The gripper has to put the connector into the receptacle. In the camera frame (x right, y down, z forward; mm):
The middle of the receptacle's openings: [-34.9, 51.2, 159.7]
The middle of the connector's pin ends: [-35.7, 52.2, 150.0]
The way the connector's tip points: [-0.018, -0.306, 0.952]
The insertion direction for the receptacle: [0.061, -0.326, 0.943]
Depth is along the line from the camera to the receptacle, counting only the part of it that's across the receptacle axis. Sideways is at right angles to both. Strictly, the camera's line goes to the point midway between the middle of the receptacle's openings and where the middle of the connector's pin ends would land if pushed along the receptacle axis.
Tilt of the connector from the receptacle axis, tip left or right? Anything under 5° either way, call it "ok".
ok

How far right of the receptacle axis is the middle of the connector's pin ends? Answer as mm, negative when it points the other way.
-1

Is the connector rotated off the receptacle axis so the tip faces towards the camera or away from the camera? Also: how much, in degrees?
Away, 3.0°

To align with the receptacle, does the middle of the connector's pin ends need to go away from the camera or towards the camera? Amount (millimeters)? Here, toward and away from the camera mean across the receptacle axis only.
Away, 2 mm
